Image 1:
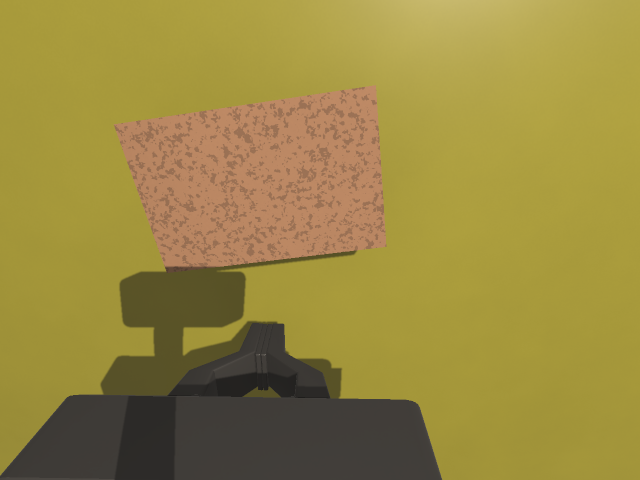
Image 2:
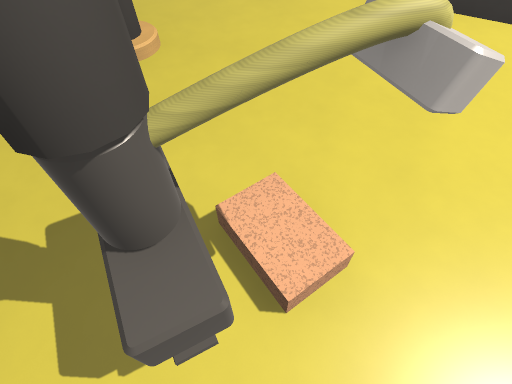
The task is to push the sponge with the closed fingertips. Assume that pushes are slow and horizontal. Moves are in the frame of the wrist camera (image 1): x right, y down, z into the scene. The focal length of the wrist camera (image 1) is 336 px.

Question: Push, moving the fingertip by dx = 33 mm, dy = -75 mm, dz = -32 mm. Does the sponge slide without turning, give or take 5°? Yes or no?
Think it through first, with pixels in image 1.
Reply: The push goes from (269, 340) to (336, 186).
In image 1, it goes mostly up.
The center of mass is at (264, 181).
The push's line passes right of the center of mass.
Pushing up, right of the center of mass, turns it counterclockwise.
Answer: No
